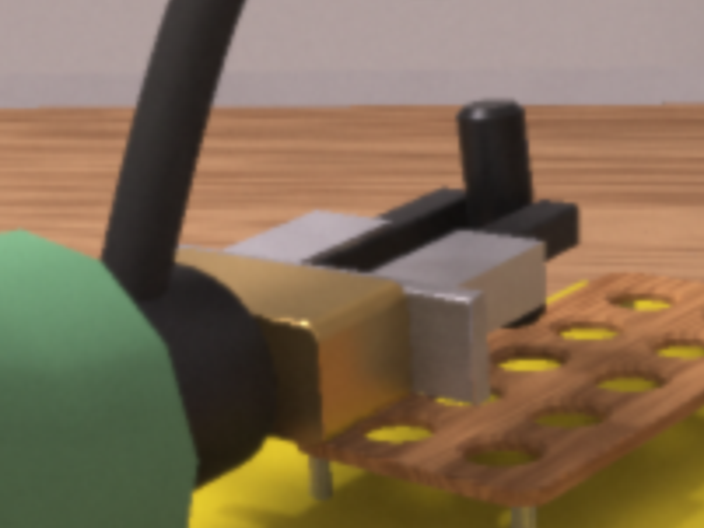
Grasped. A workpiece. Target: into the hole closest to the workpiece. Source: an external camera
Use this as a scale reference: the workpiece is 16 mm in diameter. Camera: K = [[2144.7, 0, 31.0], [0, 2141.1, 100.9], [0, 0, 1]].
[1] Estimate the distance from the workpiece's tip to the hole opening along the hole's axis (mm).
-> 9 mm
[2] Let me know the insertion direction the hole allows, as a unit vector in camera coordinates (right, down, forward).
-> [0.09, 0.97, 0.21]
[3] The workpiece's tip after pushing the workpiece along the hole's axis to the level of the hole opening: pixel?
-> [514, 357]
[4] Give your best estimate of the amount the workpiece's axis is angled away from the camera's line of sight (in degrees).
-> 74°
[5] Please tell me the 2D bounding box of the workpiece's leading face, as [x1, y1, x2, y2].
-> [487, 314, 538, 328]
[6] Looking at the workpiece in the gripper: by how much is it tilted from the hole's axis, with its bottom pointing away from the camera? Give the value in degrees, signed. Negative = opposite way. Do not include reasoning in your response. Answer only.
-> -2
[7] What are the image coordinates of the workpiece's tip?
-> [513, 321]
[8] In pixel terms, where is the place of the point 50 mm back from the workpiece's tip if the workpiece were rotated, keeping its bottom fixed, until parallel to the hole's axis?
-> [504, 117]
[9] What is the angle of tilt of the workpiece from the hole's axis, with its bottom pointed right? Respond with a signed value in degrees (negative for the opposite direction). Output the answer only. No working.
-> +4
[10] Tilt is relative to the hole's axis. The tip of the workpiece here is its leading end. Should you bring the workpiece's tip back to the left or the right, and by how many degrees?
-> The left, 4°
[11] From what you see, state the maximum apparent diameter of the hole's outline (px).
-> 71 px
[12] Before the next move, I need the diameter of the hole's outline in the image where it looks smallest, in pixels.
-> 23 px
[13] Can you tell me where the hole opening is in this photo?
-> [529, 357]
